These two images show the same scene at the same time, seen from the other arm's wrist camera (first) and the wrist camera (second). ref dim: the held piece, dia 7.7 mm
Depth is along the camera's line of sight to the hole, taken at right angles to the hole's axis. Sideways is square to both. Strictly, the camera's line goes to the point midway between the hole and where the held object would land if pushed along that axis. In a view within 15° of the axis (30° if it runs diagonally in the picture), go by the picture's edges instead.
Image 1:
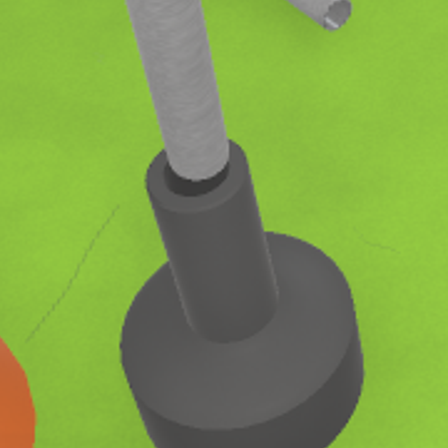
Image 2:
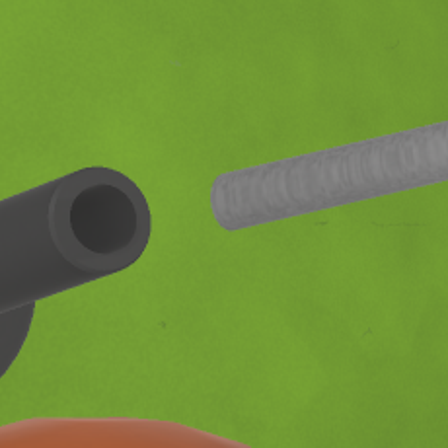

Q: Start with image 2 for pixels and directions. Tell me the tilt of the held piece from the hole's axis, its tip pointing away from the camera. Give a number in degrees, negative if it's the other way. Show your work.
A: If it were straight, the held piece would be seen about 46° from end-on
It's seen about 58° from end-on
Its tail end leans 58 - 46 = 12° farther from the camera, so its tip points closer to the camera
So: -12

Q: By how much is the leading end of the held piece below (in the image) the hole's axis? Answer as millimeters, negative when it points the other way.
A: +3.6

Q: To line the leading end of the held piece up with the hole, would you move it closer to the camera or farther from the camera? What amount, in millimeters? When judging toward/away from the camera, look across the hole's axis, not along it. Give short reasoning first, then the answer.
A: Image 2: tip at [228, 201], hole at [104, 218]
Image 1: tip at [198, 153], hole at [196, 170]
Let g be the gap along the axis, d the offset away from image 2's camera, and s the offset downward in image 2
s ≈ 3.6 mm
In image 2 it looks 13.2 mm out along the axis: 0.65 g + 0.76 d - 0.01 s = 13.2
In image 1 it looks 2.1 mm out along the axis: 0.67 g - 0.62 d - 0.39 s = 2.1
Solving: g = 11.9 mm, d = 7.2 mm
So: 7.2 mm closer
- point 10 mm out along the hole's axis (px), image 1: [182, 121]
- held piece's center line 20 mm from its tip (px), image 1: [180, 72]
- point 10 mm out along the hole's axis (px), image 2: [163, 196]
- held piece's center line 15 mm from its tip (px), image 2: [337, 176]
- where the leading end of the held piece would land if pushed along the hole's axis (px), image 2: [160, 226]
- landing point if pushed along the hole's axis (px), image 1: [214, 211]
